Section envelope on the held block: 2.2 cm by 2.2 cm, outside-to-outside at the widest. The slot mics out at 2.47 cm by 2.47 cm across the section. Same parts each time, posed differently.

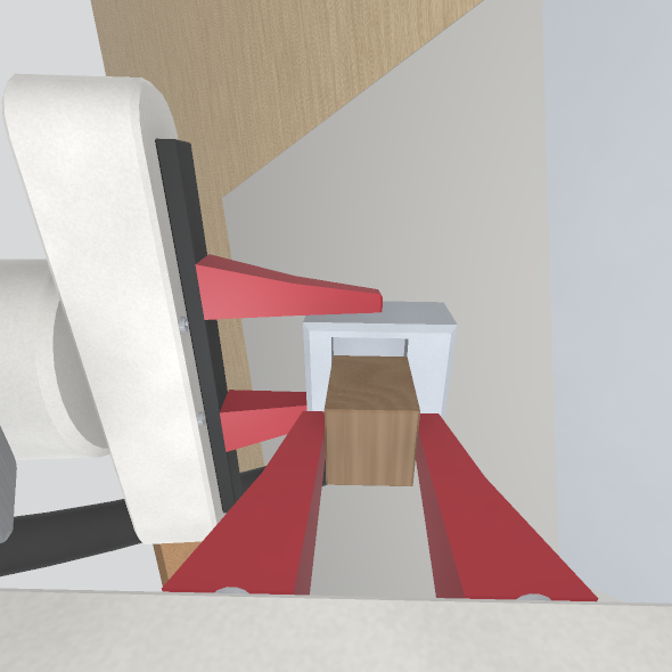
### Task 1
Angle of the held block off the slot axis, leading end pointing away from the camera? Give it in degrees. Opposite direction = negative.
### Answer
0
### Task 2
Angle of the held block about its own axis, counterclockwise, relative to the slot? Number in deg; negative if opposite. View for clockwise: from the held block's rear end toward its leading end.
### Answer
0
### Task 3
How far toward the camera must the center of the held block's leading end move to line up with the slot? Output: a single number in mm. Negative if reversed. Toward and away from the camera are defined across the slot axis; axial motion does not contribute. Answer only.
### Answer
0.0
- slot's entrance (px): (368, 373)
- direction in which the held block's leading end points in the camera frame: [0.02, -0.48, 0.88]

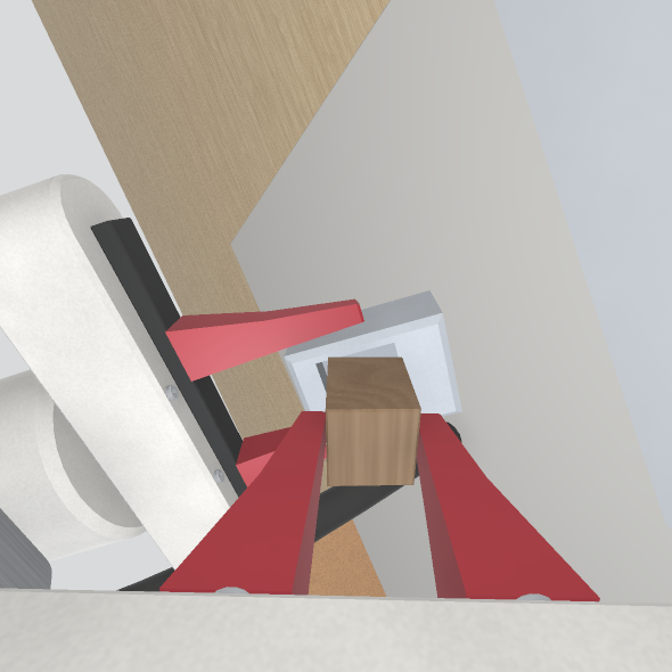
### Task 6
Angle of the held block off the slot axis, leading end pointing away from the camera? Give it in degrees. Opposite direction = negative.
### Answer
1
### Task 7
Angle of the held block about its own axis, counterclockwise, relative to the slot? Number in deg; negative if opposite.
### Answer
-17
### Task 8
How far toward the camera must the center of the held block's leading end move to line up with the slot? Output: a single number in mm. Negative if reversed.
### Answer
-0.4
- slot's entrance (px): (365, 388)
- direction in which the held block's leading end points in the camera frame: [-0.04, -0.47, 0.88]

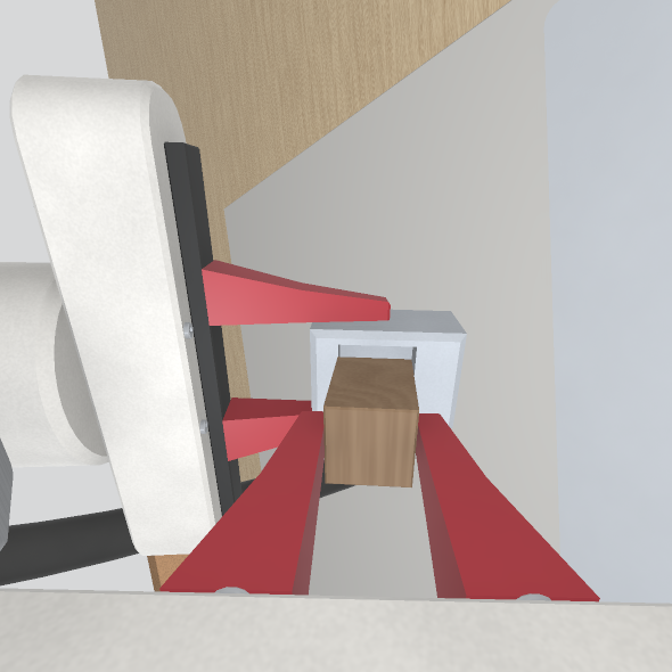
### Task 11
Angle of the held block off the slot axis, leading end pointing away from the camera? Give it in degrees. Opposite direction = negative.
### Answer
1
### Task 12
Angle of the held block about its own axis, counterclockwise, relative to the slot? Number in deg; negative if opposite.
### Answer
1
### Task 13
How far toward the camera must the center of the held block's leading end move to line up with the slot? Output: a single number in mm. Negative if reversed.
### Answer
-0.5
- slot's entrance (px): (375, 381)
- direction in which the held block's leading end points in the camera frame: [0.06, -0.45, 0.89]

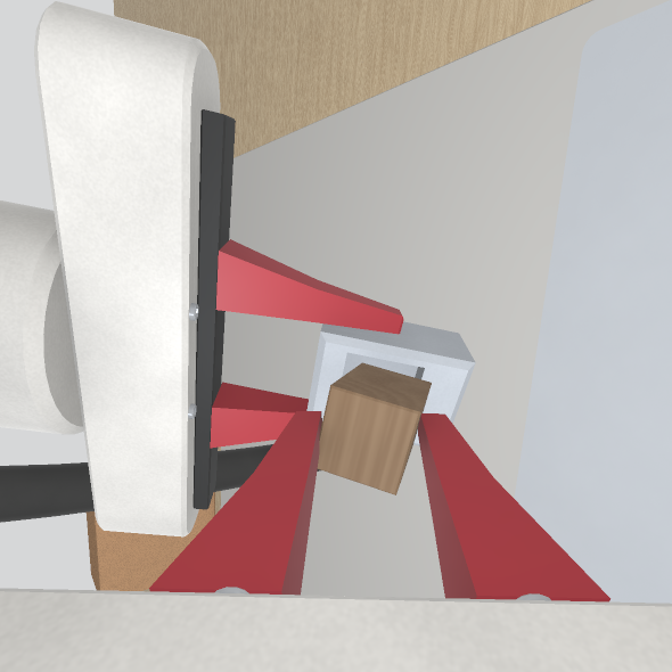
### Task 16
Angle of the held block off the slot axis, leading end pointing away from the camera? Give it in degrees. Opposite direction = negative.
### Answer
15
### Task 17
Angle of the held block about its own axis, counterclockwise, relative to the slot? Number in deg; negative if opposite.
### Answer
0
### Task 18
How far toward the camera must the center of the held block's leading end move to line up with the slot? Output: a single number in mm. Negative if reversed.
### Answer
1.1
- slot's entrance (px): (377, 394)
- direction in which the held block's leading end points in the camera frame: [0.24, -0.26, 0.94]

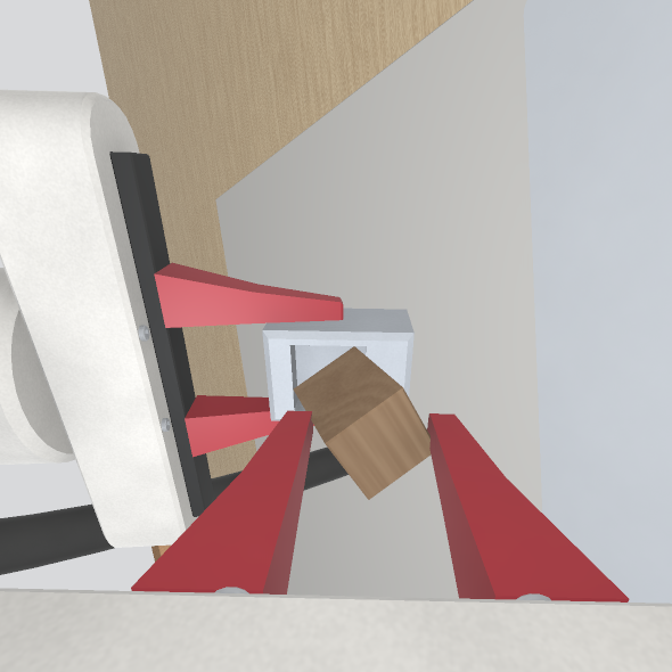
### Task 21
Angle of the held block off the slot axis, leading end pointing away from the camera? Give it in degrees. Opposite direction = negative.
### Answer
6
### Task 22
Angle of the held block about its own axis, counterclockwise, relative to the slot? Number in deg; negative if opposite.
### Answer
30
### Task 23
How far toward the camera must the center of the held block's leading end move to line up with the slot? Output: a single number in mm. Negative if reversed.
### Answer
-2.6
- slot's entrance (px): (328, 380)
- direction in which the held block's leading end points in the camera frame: [-0.35, -0.41, 0.84]

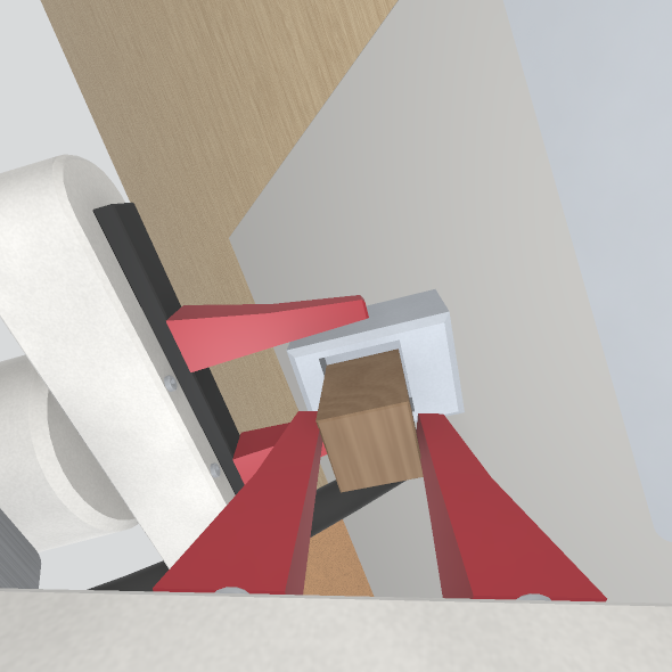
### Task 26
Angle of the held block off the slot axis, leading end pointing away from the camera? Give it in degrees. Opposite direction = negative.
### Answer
0
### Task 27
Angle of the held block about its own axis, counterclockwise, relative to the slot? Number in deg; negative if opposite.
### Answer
0
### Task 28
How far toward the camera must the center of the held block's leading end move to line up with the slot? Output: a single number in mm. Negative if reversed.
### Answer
0.9
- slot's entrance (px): (368, 385)
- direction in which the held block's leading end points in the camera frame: [0.02, -0.48, 0.88]

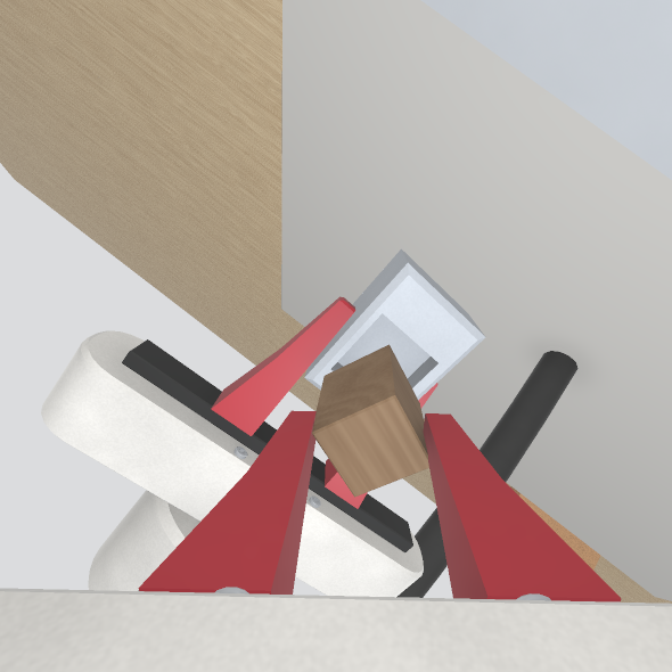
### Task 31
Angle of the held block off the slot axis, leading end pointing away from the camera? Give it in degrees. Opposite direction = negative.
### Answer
0
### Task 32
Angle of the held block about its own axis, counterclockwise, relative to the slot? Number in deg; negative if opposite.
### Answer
-21
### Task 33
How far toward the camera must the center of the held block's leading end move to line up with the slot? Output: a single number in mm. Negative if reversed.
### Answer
3.7
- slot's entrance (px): (384, 366)
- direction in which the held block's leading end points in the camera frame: [0.03, -0.47, 0.88]
